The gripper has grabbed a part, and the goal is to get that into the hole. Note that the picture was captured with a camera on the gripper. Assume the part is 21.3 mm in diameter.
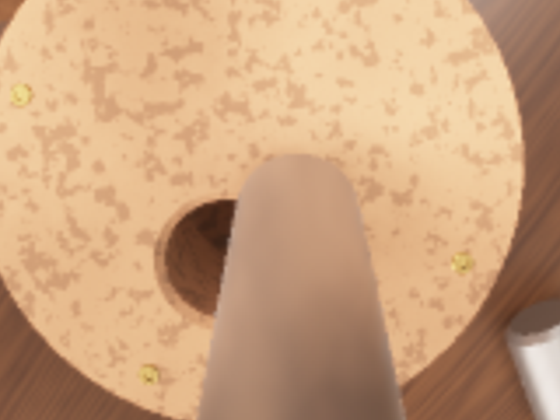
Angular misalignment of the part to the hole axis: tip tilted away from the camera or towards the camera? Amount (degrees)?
Towards, 2.8°
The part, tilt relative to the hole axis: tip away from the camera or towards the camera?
Towards
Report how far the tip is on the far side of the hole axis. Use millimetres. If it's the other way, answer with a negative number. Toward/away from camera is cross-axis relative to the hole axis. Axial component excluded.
-15
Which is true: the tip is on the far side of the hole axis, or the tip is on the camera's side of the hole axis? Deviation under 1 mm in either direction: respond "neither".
Camera's side
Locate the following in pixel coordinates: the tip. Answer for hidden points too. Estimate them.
[297, 209]
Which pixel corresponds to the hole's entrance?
[227, 264]
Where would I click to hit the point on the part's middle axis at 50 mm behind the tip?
[299, 336]
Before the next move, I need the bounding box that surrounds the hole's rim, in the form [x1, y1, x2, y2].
[163, 202, 291, 323]
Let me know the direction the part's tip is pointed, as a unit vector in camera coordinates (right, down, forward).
[0.03, -0.33, 0.94]
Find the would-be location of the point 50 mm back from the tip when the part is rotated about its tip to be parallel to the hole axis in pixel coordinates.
[299, 318]
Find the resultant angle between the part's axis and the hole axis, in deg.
2.8°
